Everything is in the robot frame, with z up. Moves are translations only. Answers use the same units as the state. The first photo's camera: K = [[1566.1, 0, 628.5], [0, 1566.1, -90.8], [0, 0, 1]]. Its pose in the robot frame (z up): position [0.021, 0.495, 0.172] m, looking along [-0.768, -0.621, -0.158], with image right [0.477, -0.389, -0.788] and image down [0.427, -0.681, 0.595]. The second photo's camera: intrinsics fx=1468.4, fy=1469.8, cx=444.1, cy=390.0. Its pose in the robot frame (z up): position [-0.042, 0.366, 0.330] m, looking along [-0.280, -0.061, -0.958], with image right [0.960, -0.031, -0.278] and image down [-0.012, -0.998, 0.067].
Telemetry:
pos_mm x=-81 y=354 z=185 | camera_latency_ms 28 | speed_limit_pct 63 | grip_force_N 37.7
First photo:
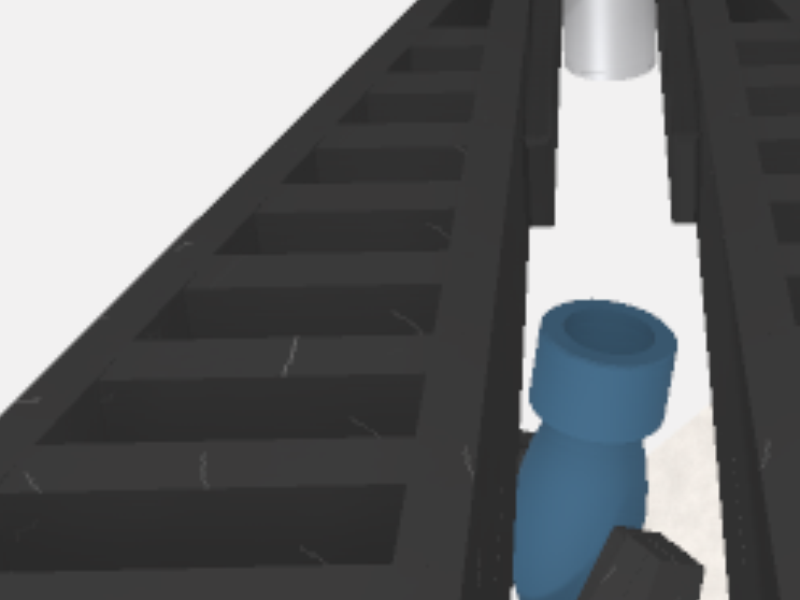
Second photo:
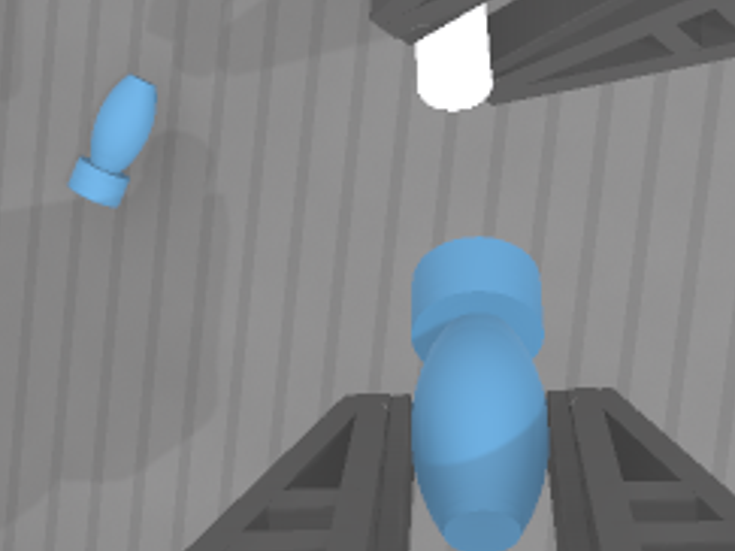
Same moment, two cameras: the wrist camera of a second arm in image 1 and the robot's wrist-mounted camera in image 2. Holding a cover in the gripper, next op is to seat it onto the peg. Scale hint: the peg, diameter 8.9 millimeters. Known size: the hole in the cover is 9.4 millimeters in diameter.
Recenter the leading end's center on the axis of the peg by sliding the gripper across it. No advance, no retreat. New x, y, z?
x=-82 y=353 z=184
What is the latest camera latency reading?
28 ms
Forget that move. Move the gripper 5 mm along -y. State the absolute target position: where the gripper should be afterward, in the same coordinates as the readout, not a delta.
x=-81 y=349 z=185
